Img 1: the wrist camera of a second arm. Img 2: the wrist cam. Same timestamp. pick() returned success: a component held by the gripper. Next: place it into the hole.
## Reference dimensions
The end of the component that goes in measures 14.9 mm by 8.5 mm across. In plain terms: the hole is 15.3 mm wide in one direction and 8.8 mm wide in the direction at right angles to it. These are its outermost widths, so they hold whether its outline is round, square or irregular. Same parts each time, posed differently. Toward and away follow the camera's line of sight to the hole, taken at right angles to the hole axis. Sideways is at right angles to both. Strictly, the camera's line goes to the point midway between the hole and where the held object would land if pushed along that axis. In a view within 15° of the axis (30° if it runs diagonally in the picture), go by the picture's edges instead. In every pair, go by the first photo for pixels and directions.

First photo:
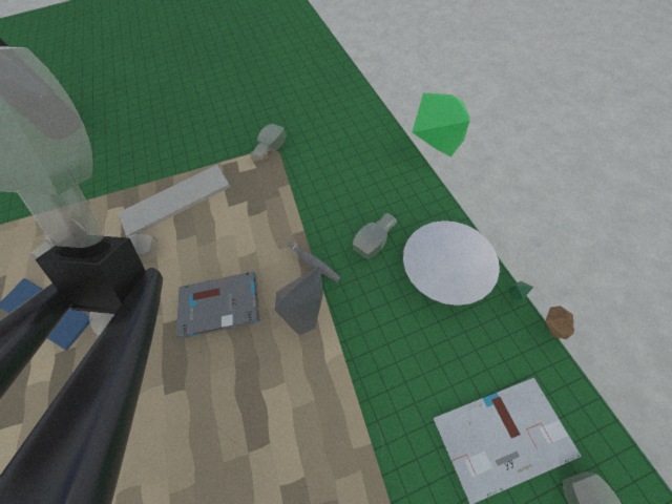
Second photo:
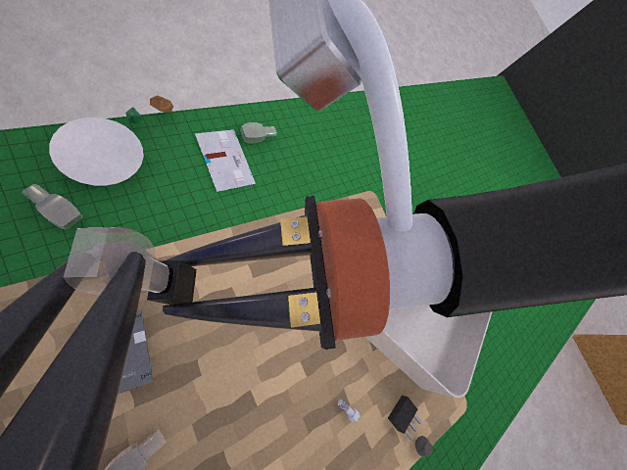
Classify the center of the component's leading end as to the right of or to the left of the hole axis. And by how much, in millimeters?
0 mm

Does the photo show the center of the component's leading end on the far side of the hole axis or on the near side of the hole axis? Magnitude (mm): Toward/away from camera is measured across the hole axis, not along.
0 mm

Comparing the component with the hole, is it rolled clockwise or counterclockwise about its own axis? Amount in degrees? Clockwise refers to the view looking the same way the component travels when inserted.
0.0°

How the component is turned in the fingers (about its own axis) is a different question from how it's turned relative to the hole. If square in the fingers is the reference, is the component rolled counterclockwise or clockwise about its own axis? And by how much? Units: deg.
0.0°

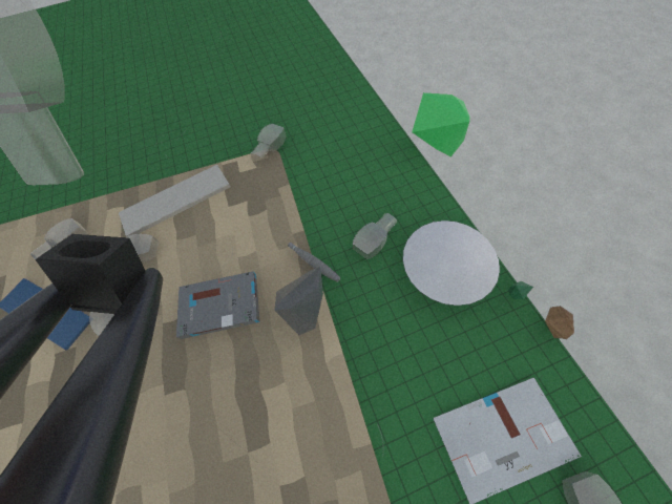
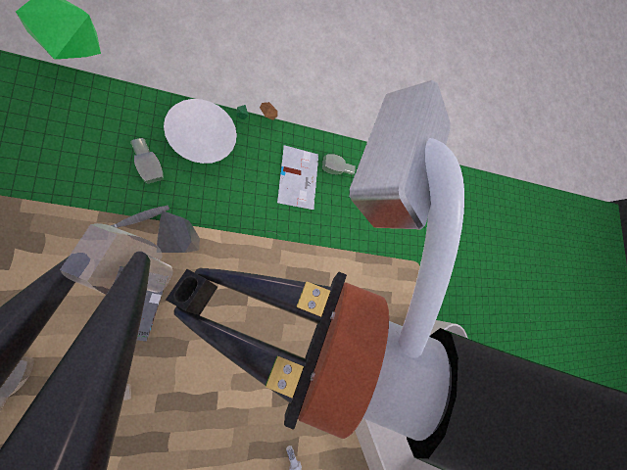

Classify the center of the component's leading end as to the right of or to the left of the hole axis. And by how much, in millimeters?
3 mm right

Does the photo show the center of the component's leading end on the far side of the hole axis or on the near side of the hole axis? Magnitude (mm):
3 mm to the far side

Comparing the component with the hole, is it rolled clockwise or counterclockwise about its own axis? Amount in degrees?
6.5° counterclockwise

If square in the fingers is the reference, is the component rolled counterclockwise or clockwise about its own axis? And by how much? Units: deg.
21.3° clockwise

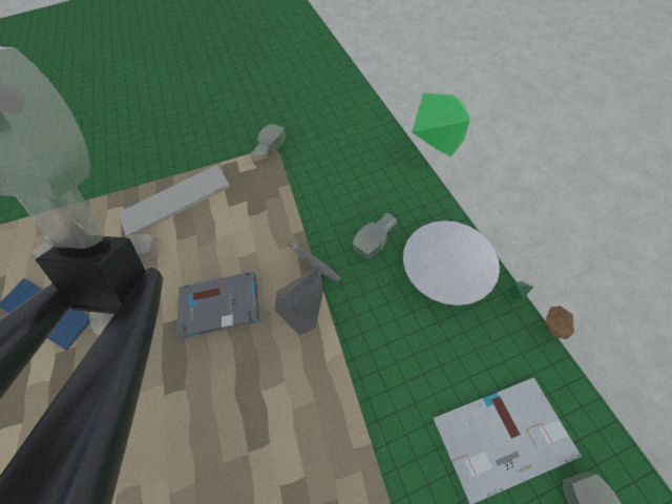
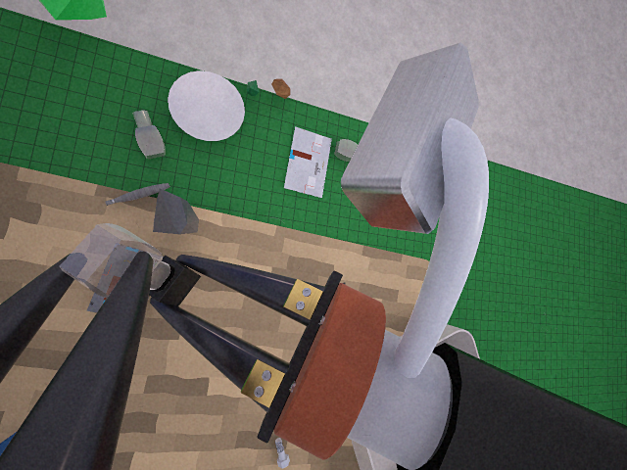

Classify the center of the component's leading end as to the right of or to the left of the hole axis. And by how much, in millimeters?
0 mm

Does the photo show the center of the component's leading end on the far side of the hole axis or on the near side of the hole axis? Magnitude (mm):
0 mm

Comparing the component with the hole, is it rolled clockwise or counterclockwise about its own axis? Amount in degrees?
1.1° counterclockwise

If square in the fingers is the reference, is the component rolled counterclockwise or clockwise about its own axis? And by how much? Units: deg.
31.6° clockwise

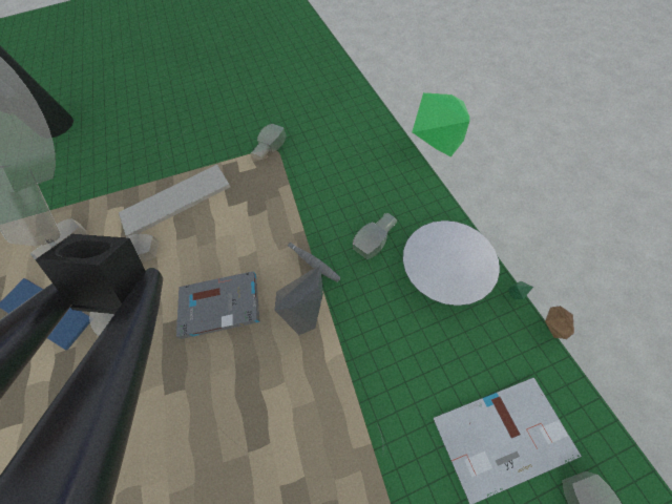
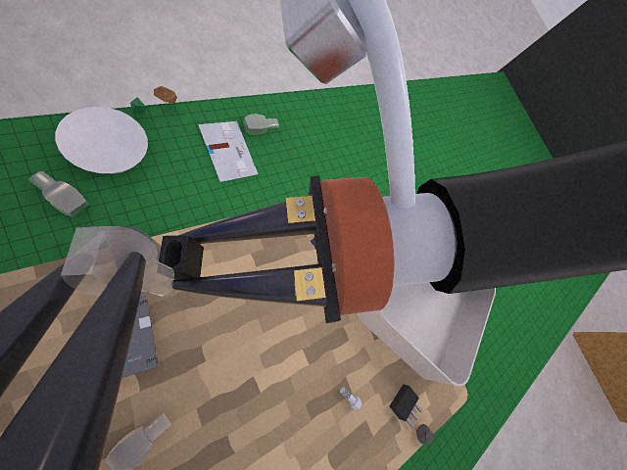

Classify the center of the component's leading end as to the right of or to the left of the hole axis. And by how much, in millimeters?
9 mm left

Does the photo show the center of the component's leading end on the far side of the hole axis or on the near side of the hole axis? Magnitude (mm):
13 mm to the far side

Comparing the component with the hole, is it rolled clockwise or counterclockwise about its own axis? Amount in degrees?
0.1° clockwise

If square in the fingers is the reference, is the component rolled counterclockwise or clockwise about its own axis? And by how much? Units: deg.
0.3° clockwise

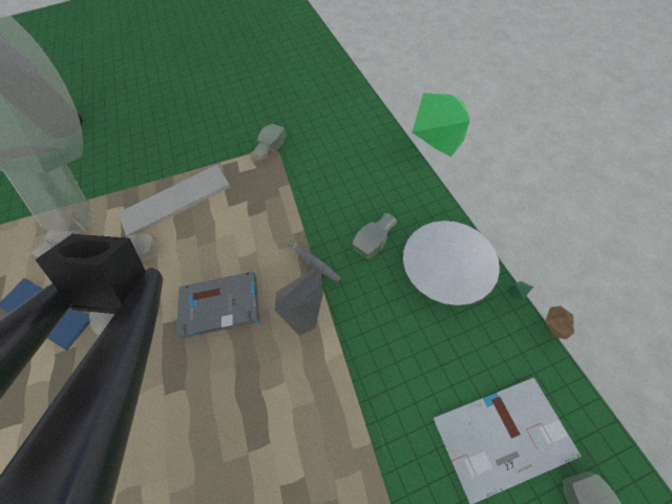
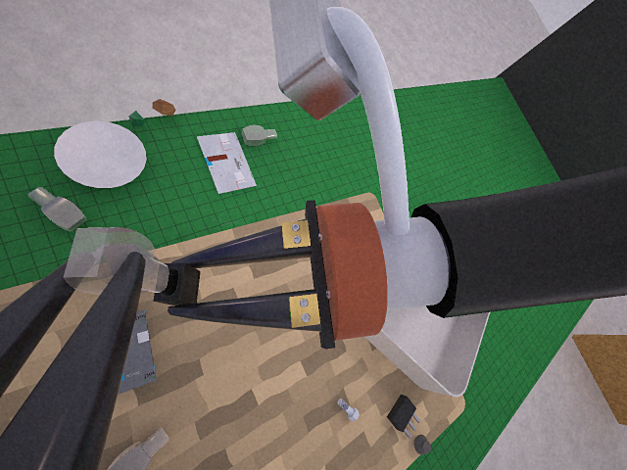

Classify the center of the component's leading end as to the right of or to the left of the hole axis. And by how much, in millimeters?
0 mm

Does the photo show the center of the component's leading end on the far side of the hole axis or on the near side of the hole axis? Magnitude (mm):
0 mm

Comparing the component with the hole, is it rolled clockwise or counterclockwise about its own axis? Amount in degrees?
0.0°

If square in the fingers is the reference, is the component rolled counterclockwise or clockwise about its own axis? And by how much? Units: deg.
0.0°

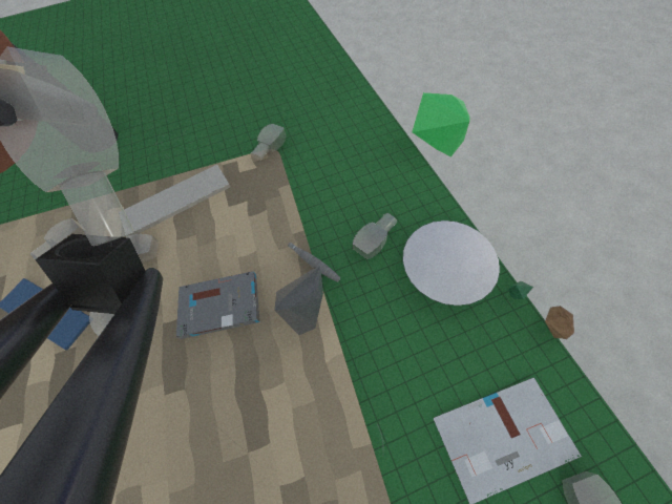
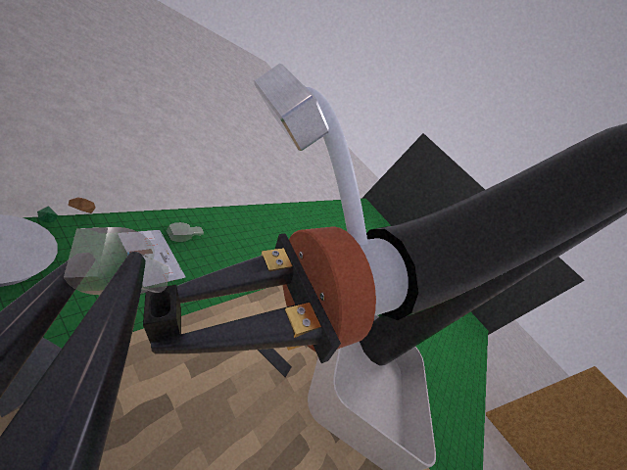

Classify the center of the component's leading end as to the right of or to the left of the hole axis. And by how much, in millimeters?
8 mm right

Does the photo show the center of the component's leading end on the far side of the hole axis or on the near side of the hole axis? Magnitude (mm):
9 mm to the near side

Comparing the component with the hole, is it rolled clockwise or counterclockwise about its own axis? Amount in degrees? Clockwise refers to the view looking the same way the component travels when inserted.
14.2° clockwise

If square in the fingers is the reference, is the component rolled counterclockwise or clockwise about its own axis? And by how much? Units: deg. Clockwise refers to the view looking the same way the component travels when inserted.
0.9° counterclockwise
